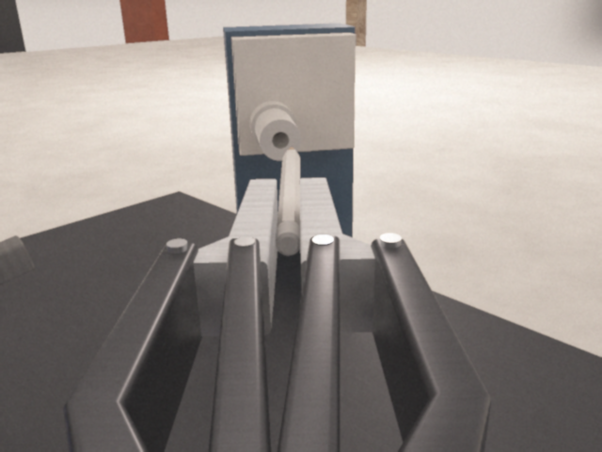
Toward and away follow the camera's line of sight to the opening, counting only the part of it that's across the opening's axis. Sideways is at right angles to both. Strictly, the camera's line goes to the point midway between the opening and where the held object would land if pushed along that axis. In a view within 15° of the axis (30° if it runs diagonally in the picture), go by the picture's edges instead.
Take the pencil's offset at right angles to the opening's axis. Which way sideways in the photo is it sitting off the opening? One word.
right

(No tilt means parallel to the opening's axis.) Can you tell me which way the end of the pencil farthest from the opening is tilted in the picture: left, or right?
Left

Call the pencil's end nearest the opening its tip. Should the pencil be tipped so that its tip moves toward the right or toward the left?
Its tip should move toward the left.

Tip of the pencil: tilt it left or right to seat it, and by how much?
Left by 8°

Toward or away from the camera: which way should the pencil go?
Toward the camera

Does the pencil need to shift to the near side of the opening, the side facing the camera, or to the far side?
near
